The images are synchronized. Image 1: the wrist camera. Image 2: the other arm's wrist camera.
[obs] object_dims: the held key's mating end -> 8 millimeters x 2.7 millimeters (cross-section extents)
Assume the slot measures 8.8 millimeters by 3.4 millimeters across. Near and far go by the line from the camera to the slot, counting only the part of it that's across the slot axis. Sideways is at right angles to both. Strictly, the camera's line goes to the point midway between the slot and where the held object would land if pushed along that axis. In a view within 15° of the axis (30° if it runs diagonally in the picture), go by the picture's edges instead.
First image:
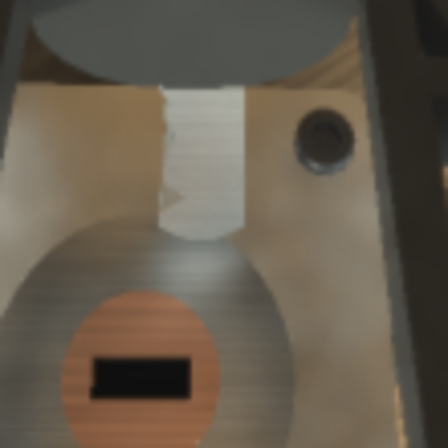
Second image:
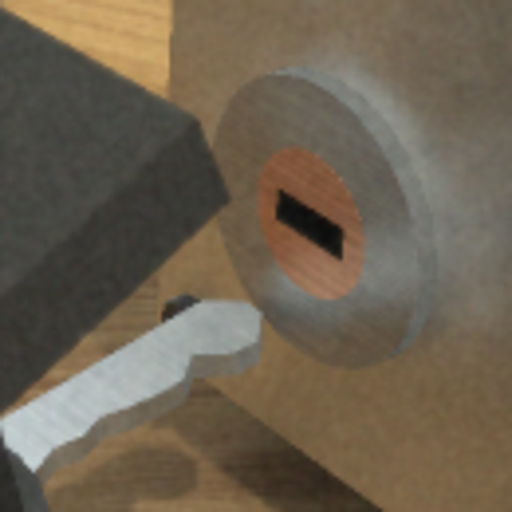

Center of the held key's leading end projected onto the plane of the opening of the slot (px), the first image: (200, 230)
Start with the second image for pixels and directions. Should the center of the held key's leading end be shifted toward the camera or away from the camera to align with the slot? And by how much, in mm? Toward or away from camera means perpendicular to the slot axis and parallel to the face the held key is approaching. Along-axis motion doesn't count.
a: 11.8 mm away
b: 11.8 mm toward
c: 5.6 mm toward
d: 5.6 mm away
b
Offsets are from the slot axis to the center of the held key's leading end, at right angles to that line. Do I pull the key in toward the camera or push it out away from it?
Pull it in toward the camera, 11.8 mm.
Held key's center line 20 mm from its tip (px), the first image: (197, 118)
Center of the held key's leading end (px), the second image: (253, 317)
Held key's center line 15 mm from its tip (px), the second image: (128, 394)
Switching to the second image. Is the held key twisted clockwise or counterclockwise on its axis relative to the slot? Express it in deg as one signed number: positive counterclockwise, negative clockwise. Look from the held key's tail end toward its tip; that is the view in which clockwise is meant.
0
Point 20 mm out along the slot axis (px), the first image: (142, 318)
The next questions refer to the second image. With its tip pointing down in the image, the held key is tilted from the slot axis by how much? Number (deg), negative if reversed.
-8
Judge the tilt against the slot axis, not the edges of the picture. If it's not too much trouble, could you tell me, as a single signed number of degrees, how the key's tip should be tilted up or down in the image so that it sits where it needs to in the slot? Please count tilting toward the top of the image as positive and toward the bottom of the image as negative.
-8°
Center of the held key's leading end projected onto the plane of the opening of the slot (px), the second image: (263, 313)
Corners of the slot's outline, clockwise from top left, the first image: (92, 356), (191, 357), (190, 401), (89, 401)
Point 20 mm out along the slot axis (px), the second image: (128, 296)
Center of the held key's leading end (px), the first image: (201, 226)
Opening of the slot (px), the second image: (309, 223)
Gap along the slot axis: 1.3 mm
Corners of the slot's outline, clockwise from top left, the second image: (278, 186), (345, 228), (342, 261), (275, 219)
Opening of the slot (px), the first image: (141, 378)
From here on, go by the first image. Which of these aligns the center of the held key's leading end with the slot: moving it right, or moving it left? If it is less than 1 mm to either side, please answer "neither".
Left
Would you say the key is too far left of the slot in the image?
No
